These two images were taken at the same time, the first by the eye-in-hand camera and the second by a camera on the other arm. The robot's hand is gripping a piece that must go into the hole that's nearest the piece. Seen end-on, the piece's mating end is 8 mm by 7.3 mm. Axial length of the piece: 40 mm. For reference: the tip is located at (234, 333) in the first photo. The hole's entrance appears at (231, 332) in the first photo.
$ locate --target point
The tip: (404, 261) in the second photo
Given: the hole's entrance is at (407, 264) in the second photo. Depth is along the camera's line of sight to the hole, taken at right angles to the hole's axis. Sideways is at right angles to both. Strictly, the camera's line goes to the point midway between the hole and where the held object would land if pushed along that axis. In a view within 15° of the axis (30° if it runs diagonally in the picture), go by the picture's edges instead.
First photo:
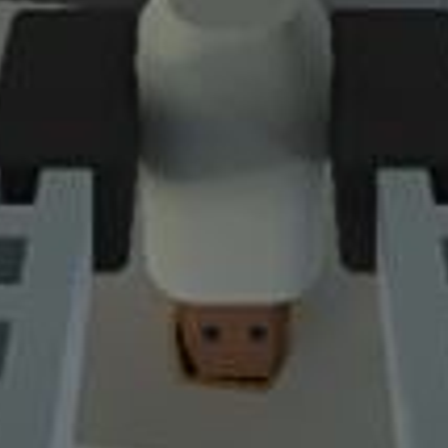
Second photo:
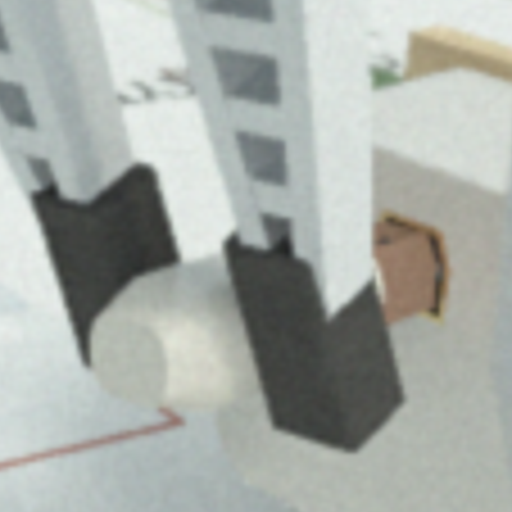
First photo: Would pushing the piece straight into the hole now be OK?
Not yet. Twist the piece 8 degrees clockwise, as seen from its tail end. Then guide it straight in.

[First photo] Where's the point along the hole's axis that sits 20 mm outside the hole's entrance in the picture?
(228, 171)

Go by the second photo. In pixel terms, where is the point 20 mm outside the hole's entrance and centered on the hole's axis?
(280, 311)

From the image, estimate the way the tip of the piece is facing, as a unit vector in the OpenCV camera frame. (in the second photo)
[0.69, -0.09, 0.72]

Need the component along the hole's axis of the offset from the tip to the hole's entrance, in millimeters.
0 mm

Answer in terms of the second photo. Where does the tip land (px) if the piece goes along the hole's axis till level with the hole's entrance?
(405, 261)

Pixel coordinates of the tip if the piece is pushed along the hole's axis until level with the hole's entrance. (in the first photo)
(234, 334)

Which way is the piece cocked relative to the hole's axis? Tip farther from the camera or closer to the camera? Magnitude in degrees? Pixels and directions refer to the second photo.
0 degrees

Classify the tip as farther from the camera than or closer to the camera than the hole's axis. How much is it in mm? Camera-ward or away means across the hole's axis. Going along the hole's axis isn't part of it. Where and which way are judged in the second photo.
0 mm

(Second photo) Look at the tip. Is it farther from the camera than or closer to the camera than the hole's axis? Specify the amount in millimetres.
0 mm
